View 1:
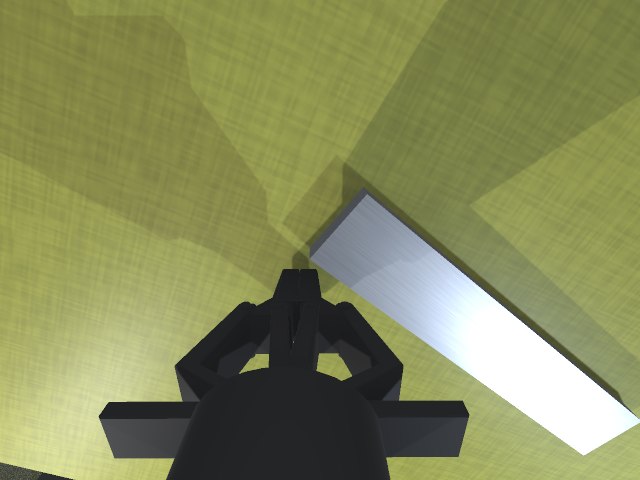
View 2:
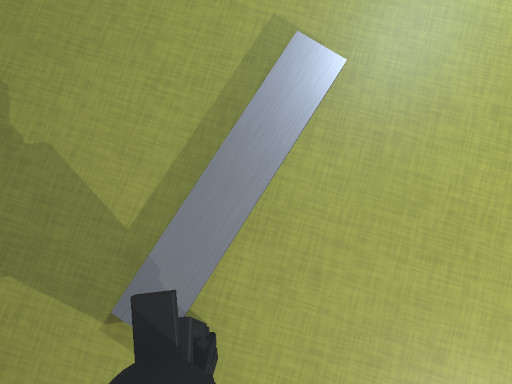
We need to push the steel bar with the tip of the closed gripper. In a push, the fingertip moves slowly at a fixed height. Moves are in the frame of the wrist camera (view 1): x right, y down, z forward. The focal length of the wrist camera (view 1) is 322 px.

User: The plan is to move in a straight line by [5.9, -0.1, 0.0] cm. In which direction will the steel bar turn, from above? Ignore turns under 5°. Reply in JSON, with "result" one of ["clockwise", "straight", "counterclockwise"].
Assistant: {"result": "clockwise"}

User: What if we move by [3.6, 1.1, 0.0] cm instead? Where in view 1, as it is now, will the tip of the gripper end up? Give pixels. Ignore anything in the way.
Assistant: [363, 307]
